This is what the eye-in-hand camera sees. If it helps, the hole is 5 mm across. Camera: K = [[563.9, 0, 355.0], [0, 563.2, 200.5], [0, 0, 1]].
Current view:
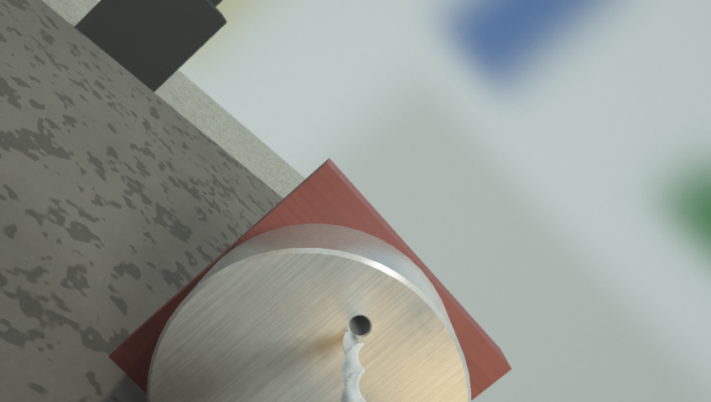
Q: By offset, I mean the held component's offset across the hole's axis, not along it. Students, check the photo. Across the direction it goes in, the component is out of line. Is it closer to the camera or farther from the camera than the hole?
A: Farther
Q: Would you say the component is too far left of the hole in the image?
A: Yes
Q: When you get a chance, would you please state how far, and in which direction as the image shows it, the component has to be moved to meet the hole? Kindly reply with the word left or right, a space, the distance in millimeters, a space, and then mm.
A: right 1 mm
